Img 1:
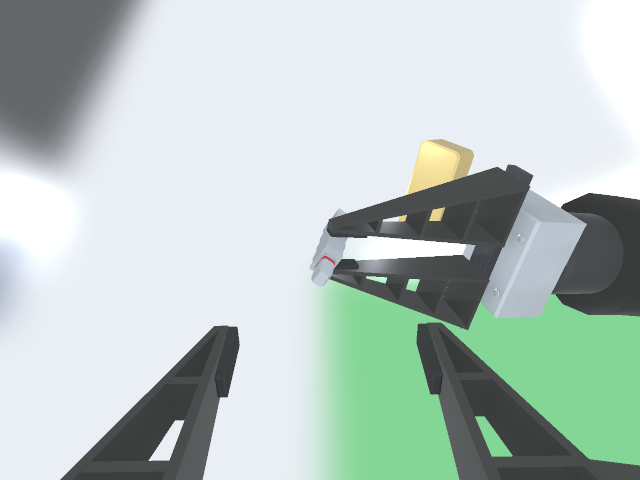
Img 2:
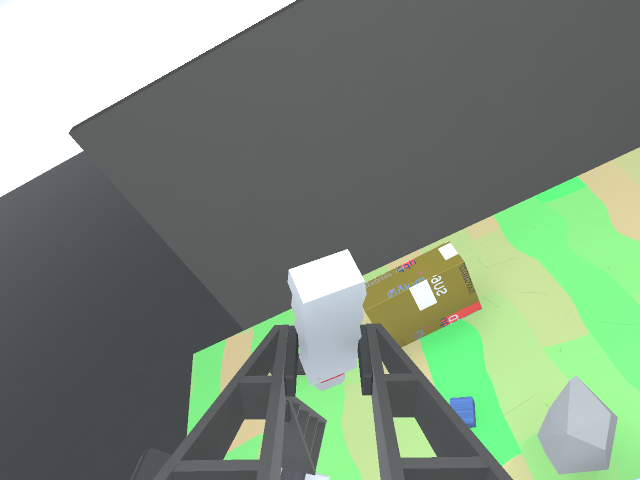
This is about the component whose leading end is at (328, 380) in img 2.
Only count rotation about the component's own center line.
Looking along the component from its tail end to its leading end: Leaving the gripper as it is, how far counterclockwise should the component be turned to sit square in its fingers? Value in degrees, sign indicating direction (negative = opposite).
-21.4
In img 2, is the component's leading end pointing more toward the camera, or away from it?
Away
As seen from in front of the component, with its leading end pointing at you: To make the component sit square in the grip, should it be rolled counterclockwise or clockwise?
Counterclockwise
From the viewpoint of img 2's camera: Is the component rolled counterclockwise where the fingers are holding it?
Yes
